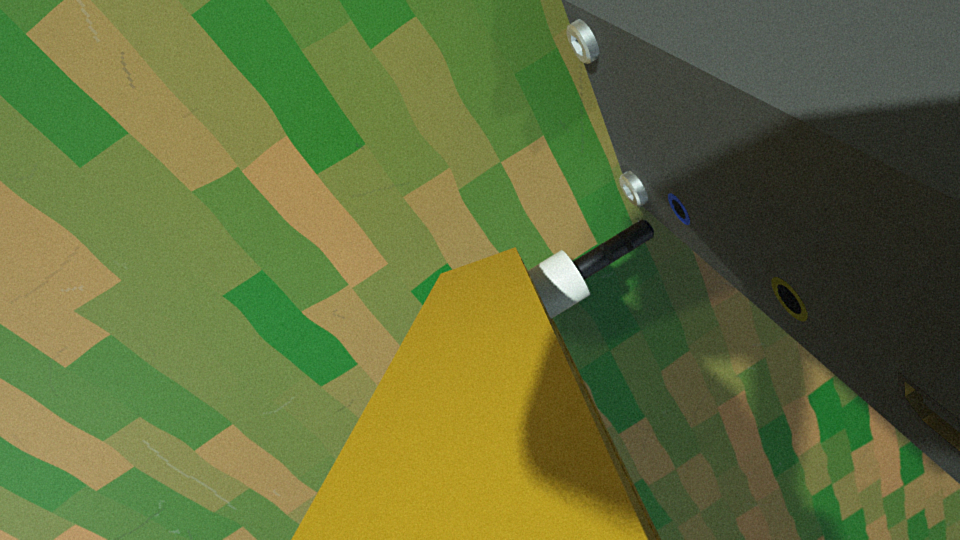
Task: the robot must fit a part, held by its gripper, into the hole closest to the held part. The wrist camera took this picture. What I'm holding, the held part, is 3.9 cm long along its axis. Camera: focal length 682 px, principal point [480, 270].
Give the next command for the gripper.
It's lined up and straight, so guide it straight in.
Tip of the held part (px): [649, 226]
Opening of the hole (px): [679, 209]
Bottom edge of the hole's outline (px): [685, 218]
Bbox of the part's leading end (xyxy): [645, 220, 654, 233]
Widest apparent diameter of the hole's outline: 23 px
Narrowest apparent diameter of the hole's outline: 7 px
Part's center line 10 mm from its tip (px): [596, 259]
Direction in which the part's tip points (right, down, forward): [0.85, -0.52, 0.01]
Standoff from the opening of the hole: 5 mm
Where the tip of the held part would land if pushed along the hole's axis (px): [679, 209]
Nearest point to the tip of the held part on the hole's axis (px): [649, 226]
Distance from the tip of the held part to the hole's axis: 0 mm
